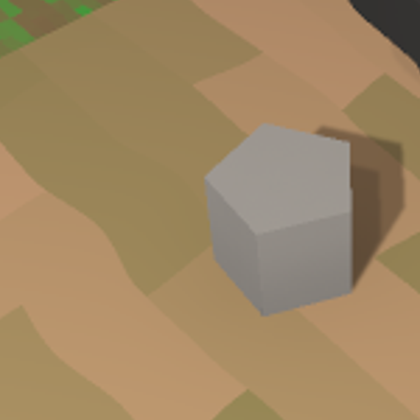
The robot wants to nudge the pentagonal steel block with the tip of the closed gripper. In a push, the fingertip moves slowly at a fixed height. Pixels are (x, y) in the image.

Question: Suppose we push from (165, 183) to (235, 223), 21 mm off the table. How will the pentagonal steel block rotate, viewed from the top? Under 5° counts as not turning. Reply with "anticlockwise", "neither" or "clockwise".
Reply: anticlockwise

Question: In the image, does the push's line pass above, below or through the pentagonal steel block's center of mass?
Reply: Below it

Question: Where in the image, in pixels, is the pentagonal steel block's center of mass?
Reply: (287, 219)
